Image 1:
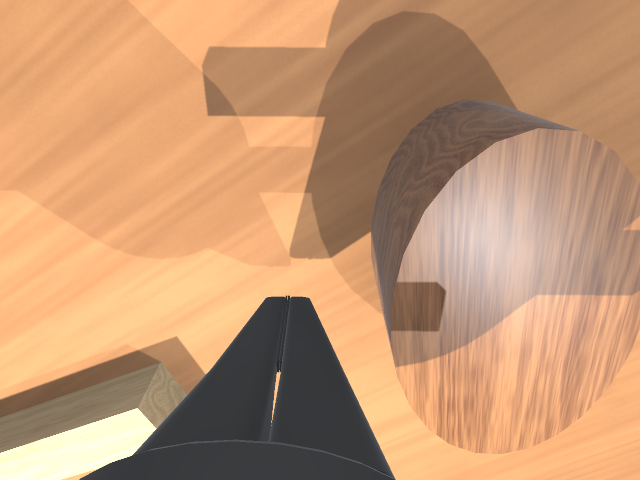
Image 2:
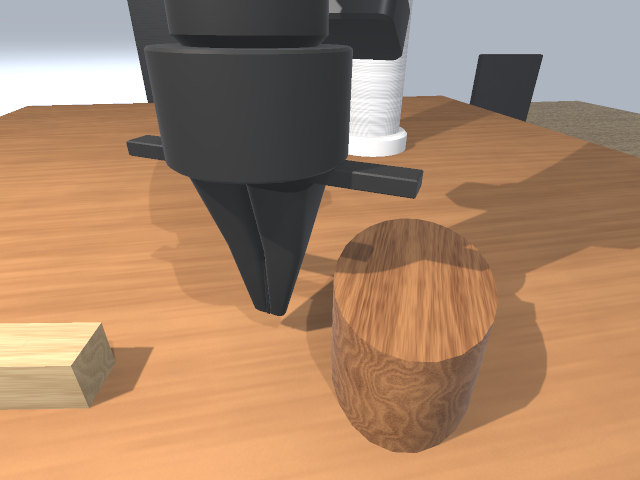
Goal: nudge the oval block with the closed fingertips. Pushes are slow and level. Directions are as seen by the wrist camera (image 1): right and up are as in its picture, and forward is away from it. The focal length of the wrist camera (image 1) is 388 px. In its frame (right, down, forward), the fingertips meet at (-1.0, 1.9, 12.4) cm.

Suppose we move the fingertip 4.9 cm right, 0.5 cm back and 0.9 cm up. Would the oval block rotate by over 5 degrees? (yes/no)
no

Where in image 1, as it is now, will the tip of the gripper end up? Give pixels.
(447, 274)

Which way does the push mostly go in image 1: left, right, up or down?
right
